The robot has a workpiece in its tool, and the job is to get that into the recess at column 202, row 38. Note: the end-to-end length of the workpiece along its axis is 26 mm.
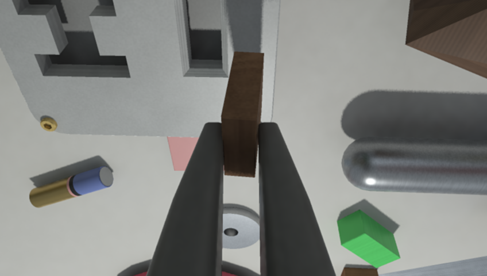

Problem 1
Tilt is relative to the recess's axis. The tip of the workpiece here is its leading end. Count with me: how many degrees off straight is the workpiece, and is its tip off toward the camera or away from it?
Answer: 4 degrees, toward the camera.

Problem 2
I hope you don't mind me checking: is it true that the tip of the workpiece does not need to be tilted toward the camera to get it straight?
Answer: Yes

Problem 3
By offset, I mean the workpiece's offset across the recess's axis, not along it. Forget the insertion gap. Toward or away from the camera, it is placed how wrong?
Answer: Too far away from the camera

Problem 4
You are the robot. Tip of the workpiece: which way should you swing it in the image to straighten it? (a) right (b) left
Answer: b

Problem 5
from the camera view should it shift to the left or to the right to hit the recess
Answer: to the left
